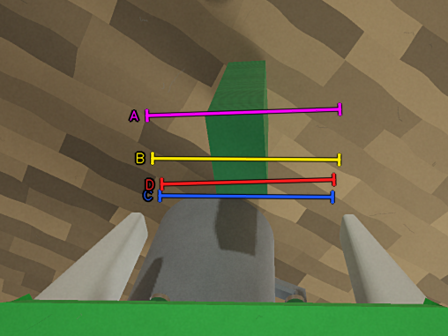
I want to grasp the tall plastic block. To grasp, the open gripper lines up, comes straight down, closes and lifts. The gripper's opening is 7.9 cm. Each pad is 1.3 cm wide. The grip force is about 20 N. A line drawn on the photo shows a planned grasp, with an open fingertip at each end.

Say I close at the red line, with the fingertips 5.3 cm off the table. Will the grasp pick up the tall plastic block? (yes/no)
no
